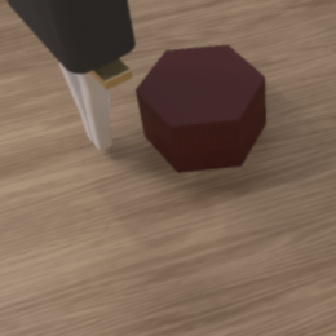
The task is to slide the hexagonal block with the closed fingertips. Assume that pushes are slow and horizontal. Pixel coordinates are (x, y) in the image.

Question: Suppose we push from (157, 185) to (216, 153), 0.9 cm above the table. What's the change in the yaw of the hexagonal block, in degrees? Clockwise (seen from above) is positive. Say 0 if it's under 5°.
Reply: -19
